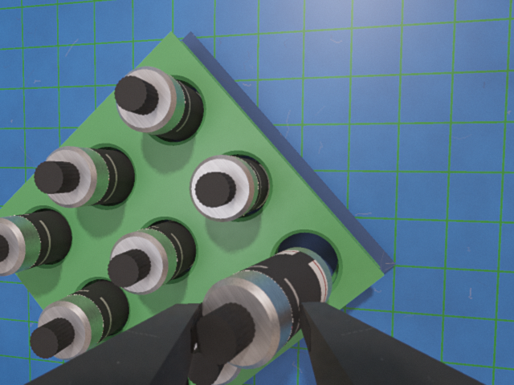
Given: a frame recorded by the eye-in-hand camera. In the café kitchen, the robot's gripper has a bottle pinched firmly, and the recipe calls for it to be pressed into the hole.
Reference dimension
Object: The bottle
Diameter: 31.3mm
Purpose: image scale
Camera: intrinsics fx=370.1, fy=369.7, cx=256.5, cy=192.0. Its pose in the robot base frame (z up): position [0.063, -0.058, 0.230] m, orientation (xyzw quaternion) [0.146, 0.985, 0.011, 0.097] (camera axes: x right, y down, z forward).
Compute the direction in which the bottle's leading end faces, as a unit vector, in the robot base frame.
[-0.28, 0.08, -0.96]
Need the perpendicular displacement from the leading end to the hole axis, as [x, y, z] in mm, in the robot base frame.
[-0.9, -1.4, 0.0]
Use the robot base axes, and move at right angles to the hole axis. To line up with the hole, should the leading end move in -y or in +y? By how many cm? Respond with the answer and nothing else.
-y, 0.14 cm
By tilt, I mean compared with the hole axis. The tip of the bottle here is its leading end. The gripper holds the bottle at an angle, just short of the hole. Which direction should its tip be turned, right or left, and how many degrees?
Left, 17 degrees
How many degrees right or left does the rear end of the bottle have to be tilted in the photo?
17° right.
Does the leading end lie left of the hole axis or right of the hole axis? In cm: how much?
Left, 0.05 cm
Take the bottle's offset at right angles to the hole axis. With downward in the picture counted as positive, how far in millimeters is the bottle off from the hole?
+1.6 mm
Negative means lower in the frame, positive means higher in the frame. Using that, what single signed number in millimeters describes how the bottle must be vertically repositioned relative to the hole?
+1.6 mm
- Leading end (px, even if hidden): (301, 278)
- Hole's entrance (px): (305, 265)
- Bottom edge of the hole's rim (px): (304, 298)
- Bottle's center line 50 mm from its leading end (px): (252, 313)
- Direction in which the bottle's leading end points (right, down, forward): [0.47, -0.05, 0.88]
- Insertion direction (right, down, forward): [0.19, -0.05, 0.98]
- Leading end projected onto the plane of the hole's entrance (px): (304, 268)
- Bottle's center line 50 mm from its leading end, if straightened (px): (292, 318)
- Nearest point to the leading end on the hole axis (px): (302, 275)
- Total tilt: 17 deg
